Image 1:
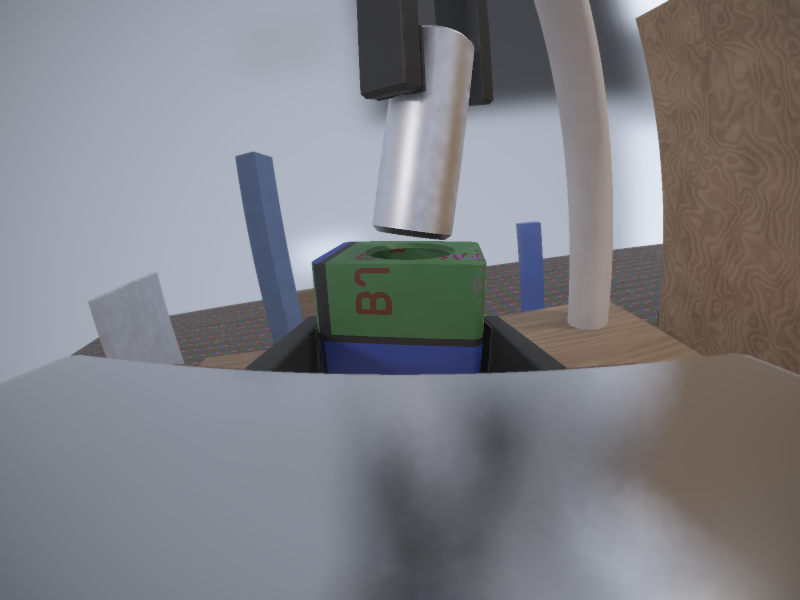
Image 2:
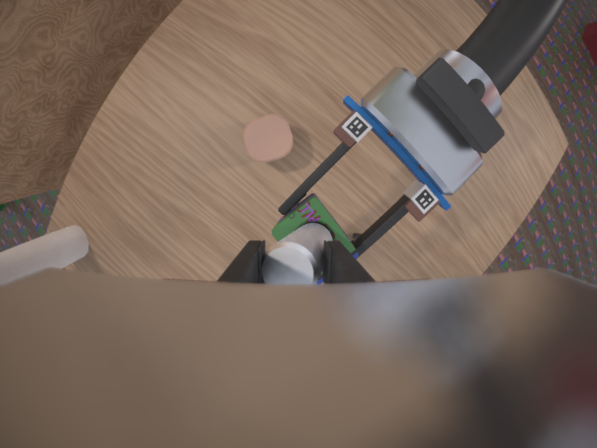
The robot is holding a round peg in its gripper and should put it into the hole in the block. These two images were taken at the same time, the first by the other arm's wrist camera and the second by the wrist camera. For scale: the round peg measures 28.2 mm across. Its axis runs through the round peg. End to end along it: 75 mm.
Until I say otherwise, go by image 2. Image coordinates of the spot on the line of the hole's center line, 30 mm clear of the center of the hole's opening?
(314, 251)
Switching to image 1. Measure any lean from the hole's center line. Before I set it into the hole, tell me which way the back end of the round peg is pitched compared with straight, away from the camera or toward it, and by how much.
Away from the camera by 5.8°
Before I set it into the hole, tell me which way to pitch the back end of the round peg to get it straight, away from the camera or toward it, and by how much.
Toward the camera by 5.8°
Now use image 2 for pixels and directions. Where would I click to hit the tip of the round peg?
(313, 242)
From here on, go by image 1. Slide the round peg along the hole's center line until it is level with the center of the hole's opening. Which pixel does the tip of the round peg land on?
(411, 250)
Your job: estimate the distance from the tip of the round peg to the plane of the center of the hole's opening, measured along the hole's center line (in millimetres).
5.5 mm
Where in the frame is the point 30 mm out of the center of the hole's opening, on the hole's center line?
(408, 165)
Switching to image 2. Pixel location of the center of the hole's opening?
(313, 240)
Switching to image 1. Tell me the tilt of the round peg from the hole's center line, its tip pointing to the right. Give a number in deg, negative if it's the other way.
-8.5
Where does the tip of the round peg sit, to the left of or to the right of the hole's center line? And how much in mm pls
right, 0.5 mm
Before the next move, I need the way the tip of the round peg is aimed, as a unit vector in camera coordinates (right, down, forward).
[-0.13, 0.97, 0.22]
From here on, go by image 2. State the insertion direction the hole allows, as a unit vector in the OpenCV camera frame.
[0.04, -0.16, 0.99]
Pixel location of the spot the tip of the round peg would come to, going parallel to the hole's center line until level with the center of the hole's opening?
(313, 240)
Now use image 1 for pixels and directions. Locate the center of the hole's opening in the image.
(410, 250)
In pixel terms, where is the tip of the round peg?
(411, 235)
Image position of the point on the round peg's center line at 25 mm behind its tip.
(420, 165)
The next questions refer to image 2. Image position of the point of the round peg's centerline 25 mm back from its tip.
(307, 249)
